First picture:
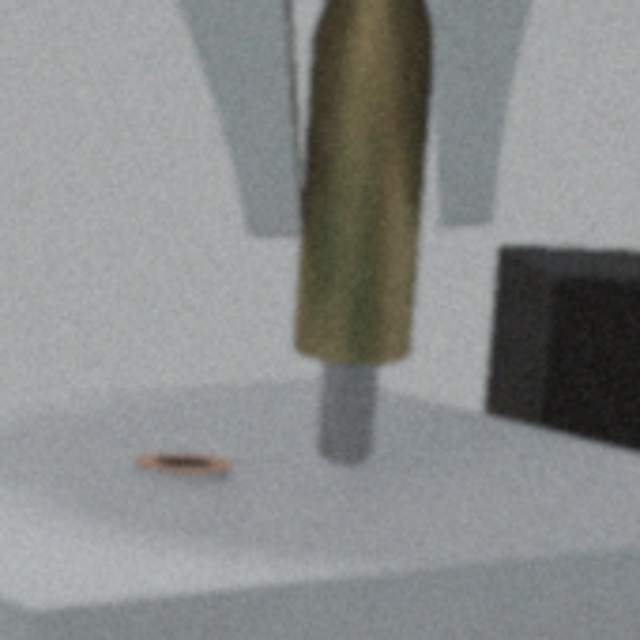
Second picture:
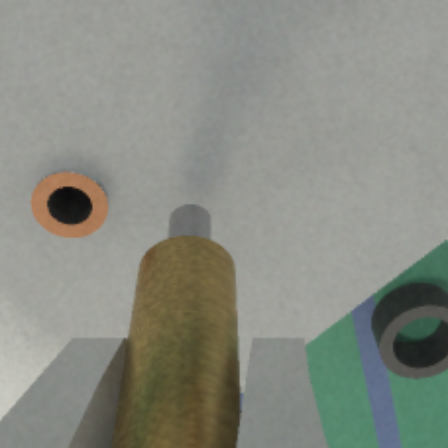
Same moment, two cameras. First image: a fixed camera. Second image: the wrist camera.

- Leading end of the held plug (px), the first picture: (344, 459)
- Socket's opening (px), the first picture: (184, 462)
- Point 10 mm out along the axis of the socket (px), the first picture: (189, 359)
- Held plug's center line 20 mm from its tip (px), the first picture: (358, 254)
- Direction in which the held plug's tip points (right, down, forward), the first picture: [-0.05, 0.88, 0.48]
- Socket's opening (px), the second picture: (69, 205)
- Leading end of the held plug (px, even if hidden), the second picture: (190, 217)
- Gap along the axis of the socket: 1.7 mm
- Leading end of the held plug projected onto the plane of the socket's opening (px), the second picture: (191, 211)
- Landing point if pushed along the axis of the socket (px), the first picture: (342, 476)
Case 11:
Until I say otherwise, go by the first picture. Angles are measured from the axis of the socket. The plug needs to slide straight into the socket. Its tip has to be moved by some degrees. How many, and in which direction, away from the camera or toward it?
8 degrees, toward the camera.
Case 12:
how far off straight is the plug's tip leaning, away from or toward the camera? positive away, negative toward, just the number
+8°
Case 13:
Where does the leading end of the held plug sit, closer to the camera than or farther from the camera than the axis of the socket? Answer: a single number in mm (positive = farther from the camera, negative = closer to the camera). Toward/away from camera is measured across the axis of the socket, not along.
-2.5
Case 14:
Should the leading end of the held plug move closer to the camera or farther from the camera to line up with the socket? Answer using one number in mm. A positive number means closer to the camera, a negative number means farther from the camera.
-2.5
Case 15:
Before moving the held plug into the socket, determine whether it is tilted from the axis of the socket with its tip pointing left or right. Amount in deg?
0°
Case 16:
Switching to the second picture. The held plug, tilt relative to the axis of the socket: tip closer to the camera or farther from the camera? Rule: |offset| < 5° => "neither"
Closer
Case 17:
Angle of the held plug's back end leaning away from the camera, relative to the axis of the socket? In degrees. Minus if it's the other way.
7
